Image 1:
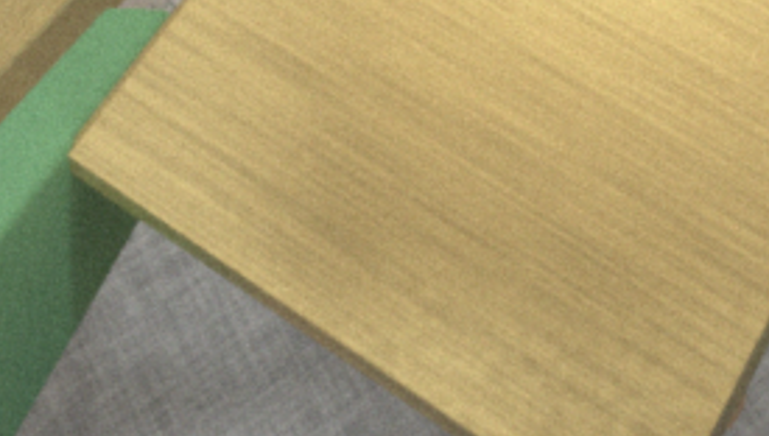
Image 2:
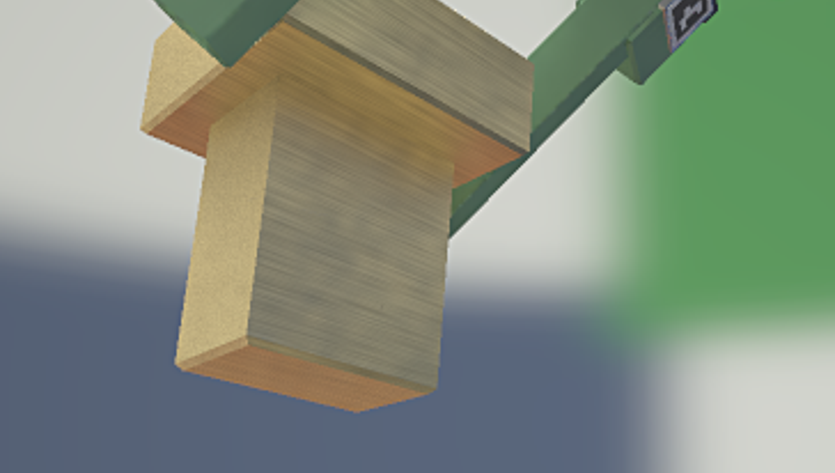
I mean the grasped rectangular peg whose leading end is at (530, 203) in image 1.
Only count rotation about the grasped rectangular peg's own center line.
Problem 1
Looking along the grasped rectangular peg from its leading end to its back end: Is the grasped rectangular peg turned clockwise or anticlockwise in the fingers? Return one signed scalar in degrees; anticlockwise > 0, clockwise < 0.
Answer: 31
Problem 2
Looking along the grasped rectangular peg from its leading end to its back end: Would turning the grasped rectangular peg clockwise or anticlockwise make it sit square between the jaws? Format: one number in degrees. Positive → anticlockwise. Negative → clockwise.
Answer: -31
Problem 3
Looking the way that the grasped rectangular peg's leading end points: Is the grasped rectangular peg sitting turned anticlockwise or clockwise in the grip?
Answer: Clockwise
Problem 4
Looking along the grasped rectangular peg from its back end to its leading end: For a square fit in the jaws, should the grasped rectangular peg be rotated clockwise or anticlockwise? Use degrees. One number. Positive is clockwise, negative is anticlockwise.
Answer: -31
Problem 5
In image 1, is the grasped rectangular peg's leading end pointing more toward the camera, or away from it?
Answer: Away
